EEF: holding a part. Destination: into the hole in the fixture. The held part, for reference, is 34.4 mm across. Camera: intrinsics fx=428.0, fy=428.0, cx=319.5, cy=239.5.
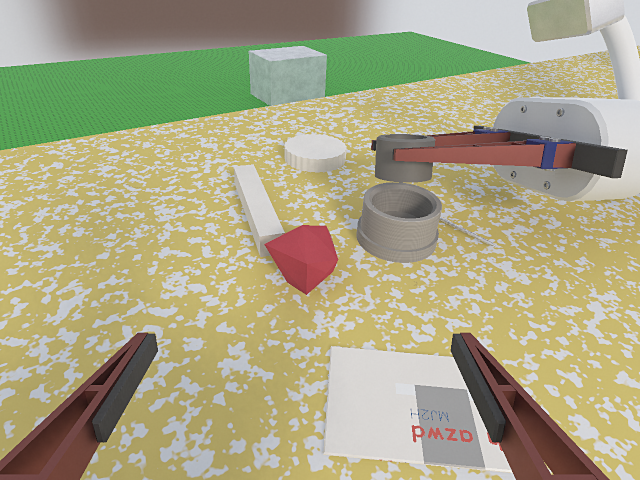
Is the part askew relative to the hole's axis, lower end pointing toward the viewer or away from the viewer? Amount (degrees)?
Toward, 14.8°
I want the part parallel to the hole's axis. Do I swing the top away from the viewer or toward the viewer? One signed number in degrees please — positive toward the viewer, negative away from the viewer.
+14.8
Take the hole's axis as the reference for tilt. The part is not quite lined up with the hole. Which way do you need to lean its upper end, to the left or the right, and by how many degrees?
To the right, 5.8°
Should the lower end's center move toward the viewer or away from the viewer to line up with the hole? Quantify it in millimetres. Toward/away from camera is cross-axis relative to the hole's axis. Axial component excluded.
Toward, 1.7 mm
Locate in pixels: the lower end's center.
[402, 176]
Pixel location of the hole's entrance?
[402, 200]
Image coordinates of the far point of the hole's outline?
[405, 186]
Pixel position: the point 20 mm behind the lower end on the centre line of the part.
[405, 143]
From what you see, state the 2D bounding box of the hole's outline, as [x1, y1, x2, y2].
[372, 185, 433, 216]
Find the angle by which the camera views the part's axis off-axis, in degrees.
78.8°
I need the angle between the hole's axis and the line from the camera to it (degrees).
60.9°
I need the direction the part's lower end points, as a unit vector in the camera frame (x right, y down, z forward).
[0.00, 0.94, 0.34]
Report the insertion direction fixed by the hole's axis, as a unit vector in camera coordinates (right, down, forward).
[-0.04, 0.81, 0.58]
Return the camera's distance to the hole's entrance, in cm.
27.6 cm
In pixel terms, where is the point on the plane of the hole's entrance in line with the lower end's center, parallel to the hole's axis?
[399, 198]
